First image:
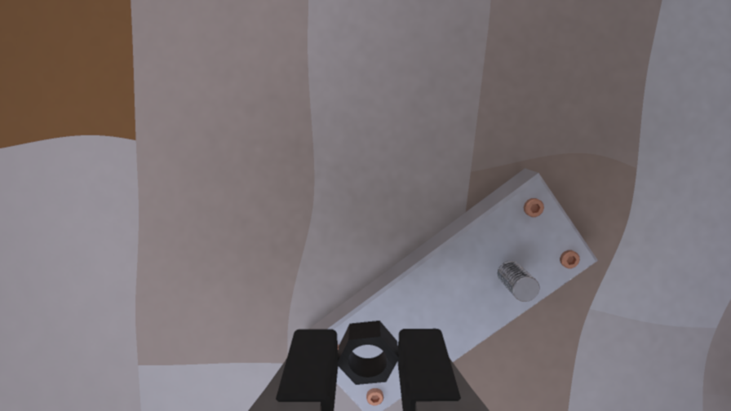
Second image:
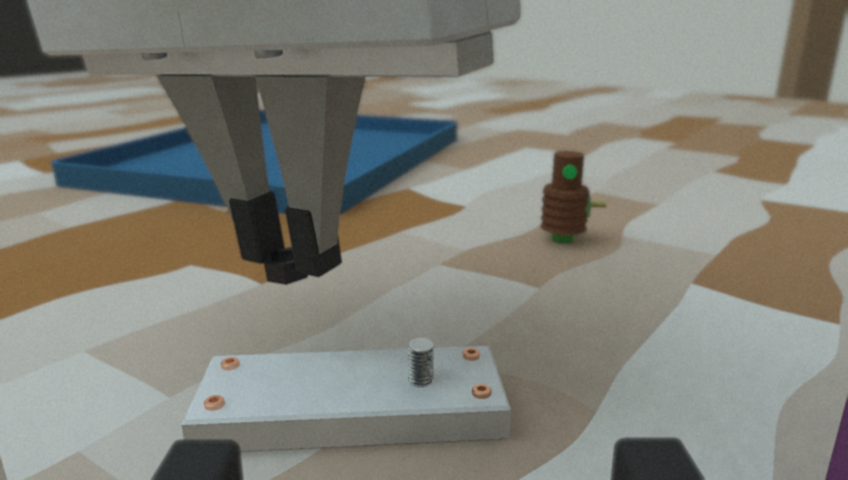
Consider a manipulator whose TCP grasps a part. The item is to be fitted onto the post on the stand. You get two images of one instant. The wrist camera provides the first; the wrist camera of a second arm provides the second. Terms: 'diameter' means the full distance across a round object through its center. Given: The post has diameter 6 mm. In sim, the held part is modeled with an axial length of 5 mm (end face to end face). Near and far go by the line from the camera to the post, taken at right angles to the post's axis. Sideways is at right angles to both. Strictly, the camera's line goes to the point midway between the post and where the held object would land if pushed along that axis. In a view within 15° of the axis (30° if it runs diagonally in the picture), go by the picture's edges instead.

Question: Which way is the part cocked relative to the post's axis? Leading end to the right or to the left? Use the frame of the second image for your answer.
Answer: right

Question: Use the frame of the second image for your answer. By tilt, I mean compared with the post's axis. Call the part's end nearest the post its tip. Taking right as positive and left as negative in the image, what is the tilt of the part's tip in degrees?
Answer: 5°

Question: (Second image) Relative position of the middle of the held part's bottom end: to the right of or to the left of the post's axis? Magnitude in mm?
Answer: 29.3 mm left
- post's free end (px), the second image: (420, 343)

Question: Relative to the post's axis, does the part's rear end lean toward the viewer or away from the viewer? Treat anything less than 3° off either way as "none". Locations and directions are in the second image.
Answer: none
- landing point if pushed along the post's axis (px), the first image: (365, 315)
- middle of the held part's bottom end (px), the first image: (367, 342)
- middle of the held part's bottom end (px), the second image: (289, 275)
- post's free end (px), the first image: (526, 289)
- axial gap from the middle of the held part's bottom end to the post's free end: 10.2 mm
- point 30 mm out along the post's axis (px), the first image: (618, 382)
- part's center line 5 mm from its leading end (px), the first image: (367, 361)
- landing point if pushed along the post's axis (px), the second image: (292, 313)
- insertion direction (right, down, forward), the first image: [-0.05, -0.23, 0.97]

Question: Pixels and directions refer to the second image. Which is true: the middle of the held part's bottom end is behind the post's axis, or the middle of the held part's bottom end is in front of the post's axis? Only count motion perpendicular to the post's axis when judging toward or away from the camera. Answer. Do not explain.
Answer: behind
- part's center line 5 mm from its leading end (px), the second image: (285, 256)
